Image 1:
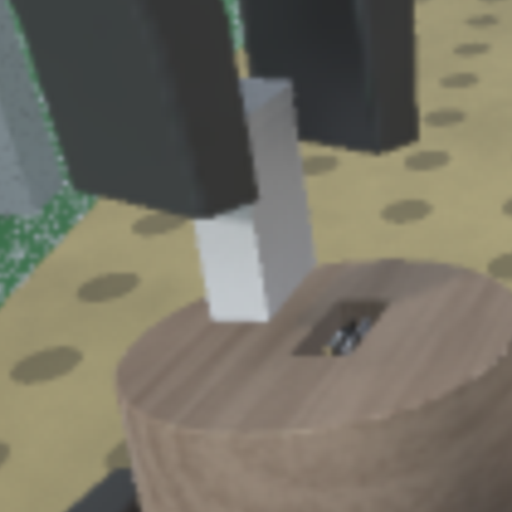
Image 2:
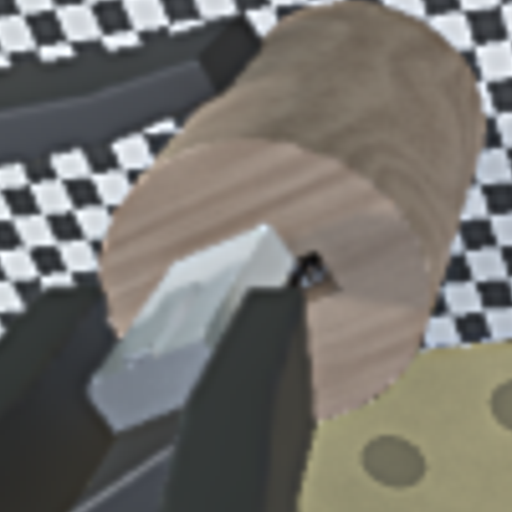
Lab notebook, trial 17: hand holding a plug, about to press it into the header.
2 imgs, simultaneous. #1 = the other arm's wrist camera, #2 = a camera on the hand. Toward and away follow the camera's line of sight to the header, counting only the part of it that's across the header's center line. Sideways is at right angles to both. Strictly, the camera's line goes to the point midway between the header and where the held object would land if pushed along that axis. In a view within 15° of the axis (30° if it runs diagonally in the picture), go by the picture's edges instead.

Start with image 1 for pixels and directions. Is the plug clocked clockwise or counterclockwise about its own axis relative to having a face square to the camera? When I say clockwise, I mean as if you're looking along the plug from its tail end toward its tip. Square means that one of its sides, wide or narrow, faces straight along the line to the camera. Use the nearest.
clockwise

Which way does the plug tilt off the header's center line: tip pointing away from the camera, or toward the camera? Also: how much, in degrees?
away, 3°

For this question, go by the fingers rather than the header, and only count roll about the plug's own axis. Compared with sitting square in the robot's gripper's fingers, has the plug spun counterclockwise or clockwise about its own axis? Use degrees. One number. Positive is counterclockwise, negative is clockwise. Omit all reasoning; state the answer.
27

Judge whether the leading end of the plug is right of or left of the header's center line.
left

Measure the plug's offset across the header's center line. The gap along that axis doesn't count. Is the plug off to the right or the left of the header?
It's off to the left.
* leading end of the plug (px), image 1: [267, 292]
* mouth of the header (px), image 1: [343, 326]
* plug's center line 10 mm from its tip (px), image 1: [254, 217]
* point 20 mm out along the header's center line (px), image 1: [321, 172]
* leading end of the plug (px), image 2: [235, 261]
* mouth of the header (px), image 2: [280, 290]
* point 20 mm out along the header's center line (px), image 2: [231, 382]
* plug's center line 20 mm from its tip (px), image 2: [174, 360]
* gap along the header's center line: 4.7 mm
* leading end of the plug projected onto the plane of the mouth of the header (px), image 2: [247, 242]
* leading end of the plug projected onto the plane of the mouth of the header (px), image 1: [272, 327]

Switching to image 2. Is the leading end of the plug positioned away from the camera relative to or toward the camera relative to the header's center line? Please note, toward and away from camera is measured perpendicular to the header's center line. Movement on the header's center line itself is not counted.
toward

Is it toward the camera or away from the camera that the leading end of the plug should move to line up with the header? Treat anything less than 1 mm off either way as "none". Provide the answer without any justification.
away
